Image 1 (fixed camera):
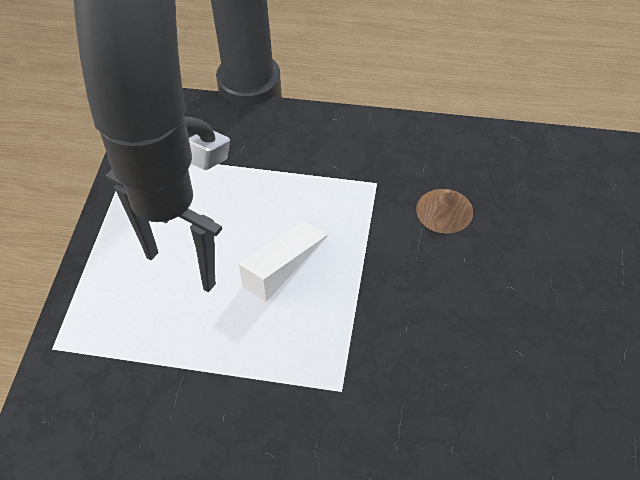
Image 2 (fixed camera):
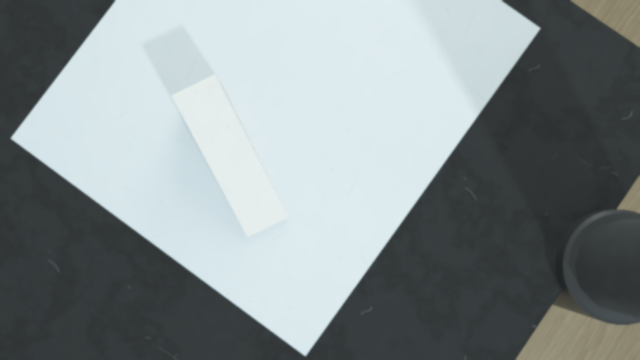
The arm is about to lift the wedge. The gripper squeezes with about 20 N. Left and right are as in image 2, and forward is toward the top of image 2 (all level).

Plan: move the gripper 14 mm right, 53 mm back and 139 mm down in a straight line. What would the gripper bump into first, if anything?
Nothing
